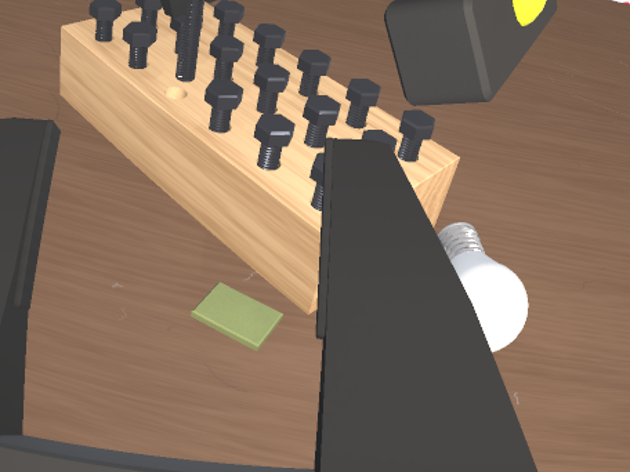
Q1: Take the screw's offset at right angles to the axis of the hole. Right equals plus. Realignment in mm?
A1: -3 mm
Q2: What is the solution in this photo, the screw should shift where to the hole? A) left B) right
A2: A
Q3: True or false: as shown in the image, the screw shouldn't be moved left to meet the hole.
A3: False
